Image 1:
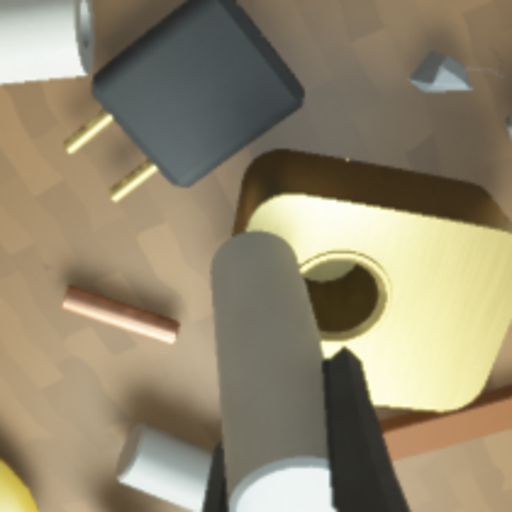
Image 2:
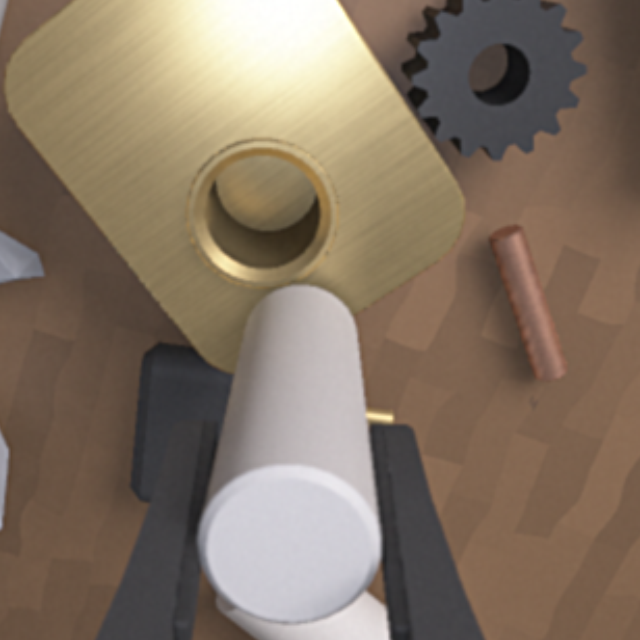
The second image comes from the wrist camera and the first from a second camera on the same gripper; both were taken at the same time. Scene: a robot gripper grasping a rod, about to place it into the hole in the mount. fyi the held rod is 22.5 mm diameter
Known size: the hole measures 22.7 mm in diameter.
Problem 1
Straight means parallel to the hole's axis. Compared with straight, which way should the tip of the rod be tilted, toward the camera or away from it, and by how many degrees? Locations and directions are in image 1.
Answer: Away from the camera, 2°
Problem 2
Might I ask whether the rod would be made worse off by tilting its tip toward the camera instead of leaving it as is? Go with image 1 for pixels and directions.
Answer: Yes
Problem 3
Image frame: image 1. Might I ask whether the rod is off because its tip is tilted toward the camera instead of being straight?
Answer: Yes
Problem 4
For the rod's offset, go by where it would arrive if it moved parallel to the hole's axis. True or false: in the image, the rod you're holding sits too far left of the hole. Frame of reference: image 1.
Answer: True
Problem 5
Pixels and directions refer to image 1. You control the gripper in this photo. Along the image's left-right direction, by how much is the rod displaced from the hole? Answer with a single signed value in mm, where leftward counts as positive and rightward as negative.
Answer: +19.8 mm
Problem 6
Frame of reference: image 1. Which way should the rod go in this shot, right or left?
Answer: It should go right.
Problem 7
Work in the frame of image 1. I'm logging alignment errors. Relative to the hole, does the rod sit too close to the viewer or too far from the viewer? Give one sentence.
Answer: It sits too close to the viewer.
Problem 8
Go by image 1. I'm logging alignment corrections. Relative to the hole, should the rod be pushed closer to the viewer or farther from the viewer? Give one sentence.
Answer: It should be pushed farther from the viewer.
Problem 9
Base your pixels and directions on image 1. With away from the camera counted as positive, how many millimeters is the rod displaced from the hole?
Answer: -15.7 mm
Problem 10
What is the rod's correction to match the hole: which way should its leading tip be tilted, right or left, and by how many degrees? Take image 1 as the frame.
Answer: Right, 2 degrees
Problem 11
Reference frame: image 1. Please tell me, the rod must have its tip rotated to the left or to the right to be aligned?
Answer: To the right.
